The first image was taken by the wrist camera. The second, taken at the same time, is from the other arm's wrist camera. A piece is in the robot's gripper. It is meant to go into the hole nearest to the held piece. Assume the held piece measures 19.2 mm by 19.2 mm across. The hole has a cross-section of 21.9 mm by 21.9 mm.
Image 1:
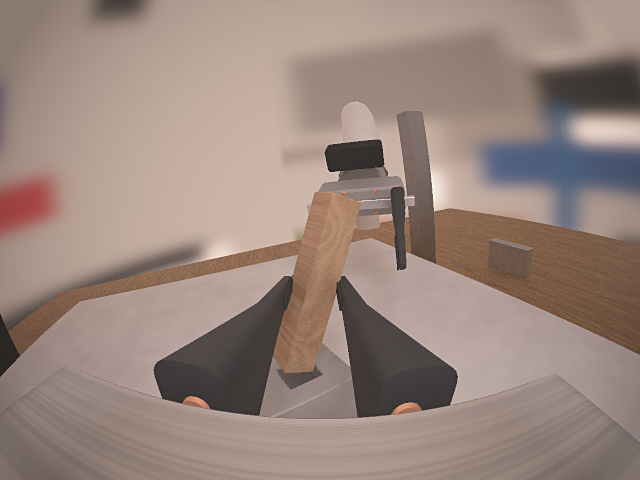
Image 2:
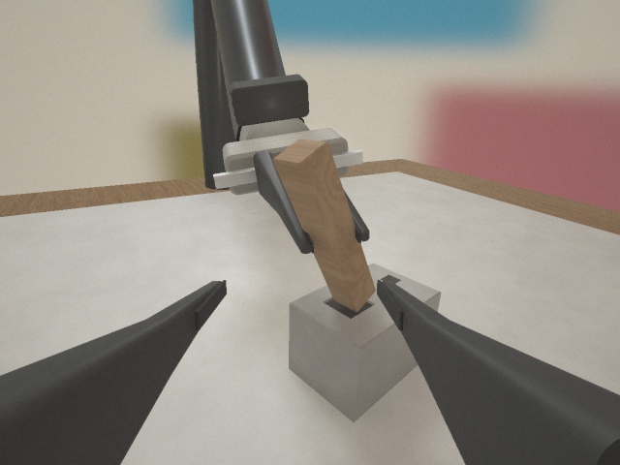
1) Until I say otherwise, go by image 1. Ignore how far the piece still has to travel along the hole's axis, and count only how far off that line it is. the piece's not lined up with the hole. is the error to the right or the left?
to the left

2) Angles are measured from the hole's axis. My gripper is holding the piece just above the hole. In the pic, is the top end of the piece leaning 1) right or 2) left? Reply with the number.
1

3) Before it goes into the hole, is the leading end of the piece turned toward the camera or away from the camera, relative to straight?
toward

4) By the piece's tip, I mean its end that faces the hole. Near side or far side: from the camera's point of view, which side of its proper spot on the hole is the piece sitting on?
Far side

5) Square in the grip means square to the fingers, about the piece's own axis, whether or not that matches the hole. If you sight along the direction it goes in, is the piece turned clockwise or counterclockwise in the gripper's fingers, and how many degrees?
Counterclockwise, 31 degrees

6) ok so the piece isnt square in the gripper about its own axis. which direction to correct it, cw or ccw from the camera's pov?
cw

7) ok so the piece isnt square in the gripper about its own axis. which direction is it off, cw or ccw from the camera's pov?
ccw
